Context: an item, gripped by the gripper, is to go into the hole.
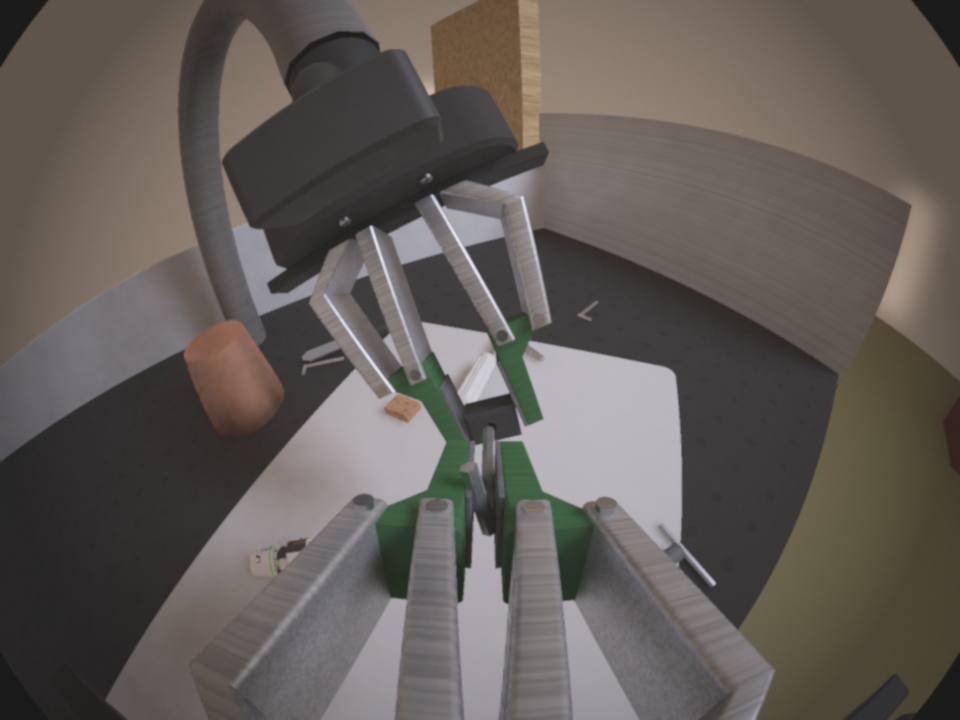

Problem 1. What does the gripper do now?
Tilt the item's back end 3° nearer to the camera, pivoting on its tip. Shift the item 1 mm to the right and 2 mm further from the camera. Then slide it straight in.
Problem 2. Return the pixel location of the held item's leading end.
(488, 430)
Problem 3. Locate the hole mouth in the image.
(491, 427)
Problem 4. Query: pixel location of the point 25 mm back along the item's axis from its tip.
(488, 466)
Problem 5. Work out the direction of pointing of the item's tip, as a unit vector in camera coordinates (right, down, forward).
[0.03, -0.27, 0.96]
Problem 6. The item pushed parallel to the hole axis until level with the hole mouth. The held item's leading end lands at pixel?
(488, 422)
